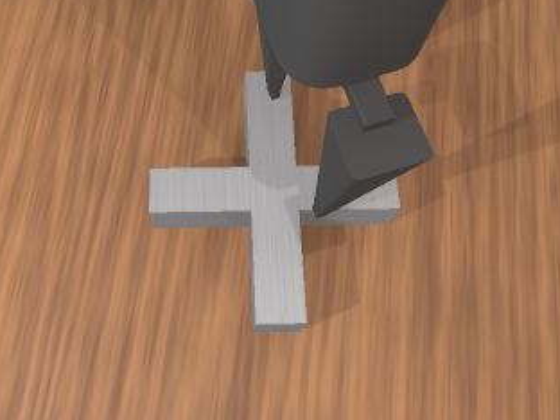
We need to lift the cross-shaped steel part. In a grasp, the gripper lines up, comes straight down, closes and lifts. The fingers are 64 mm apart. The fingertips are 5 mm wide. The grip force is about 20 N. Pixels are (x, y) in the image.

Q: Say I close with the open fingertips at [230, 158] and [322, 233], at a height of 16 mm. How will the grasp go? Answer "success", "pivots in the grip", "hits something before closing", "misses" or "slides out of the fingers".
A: success
